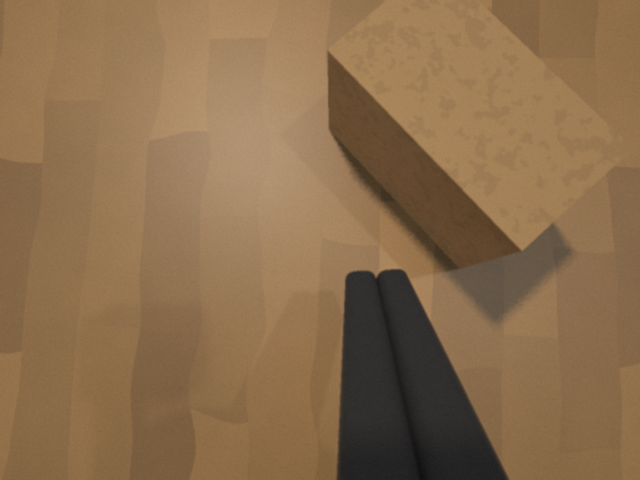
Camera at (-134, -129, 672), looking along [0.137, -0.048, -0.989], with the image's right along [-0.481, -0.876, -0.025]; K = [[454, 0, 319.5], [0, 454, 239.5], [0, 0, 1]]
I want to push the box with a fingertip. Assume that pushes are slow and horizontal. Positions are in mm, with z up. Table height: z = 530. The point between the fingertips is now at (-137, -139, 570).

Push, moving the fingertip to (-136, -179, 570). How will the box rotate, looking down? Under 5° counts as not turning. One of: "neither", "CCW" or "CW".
CCW

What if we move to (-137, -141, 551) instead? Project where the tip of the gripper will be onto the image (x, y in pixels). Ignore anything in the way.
(372, 292)

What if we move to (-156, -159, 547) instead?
(467, 322)

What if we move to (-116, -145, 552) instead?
(349, 215)

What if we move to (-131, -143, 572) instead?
(376, 261)

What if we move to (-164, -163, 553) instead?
(503, 345)
